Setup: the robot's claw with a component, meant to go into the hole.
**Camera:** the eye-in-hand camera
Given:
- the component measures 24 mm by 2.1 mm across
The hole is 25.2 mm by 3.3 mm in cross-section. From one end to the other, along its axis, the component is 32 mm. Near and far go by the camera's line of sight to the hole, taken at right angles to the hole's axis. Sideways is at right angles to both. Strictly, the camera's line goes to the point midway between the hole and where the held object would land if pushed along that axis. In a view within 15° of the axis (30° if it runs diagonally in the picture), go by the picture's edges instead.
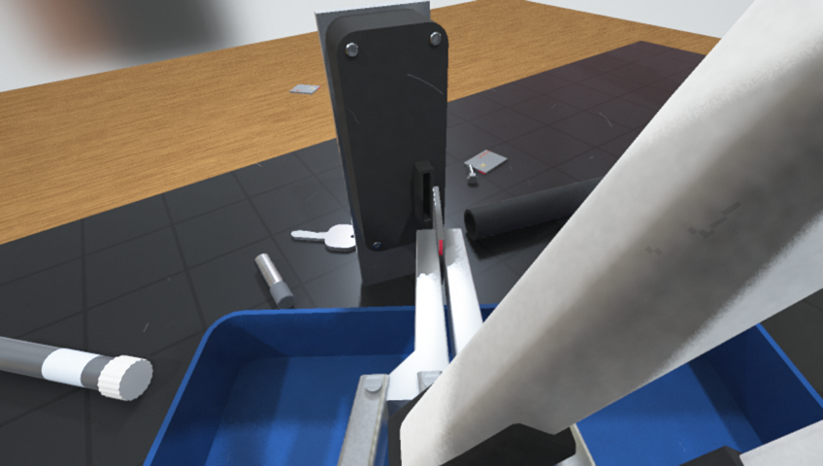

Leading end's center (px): (435, 209)
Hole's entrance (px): (427, 197)
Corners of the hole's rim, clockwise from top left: (423, 174), (430, 173), (430, 219), (424, 220)
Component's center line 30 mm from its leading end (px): (440, 259)
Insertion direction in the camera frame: [-0.32, -0.61, 0.72]
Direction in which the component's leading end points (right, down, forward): [-0.02, -0.66, 0.75]
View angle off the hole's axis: 40°
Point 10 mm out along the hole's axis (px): (435, 210)
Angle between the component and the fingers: 0°
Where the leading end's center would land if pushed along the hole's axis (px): (427, 197)
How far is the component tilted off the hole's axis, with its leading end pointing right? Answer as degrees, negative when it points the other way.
16
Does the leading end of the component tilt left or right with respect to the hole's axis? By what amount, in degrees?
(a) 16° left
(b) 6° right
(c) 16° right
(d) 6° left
c
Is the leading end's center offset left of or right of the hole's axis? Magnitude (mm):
Right, 0.3 mm
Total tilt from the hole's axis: 18°
